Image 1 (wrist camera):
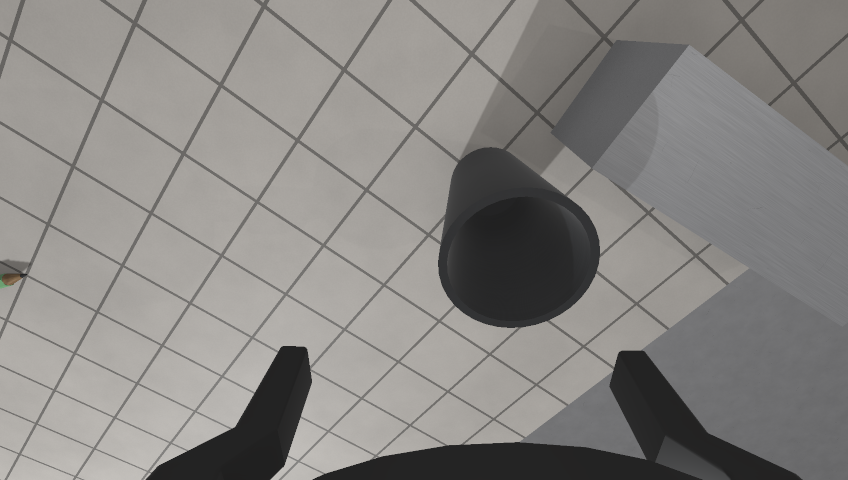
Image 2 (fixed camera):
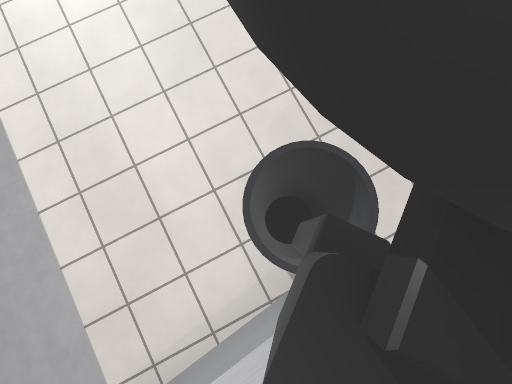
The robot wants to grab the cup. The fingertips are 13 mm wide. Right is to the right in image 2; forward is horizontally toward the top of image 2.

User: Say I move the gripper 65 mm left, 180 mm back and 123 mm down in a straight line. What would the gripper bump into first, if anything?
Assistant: The cup
